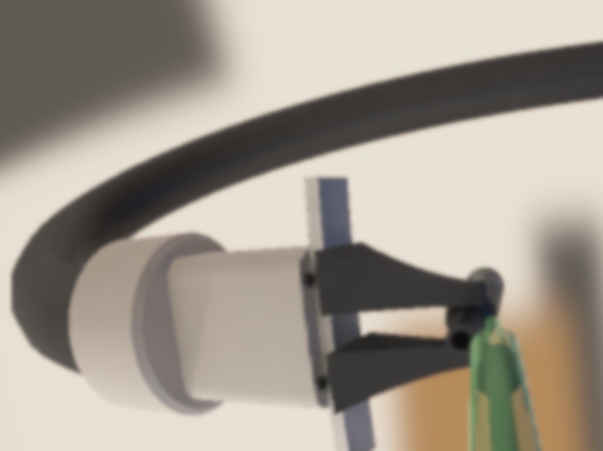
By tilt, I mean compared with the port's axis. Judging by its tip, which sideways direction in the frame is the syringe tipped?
Left
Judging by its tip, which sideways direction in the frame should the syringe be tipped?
Right
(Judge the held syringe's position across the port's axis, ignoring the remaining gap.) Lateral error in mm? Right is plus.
9 mm
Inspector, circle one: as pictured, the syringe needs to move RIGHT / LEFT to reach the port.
Left
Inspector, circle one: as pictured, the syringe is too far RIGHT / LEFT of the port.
Right
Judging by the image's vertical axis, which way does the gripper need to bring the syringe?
Down
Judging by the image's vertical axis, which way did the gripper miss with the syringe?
Up
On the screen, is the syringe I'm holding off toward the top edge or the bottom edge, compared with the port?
top
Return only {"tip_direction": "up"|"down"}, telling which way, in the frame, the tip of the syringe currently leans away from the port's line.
{"tip_direction": "up"}
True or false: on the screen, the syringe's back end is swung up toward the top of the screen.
False
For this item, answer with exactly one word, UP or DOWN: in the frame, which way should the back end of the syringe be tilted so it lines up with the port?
UP
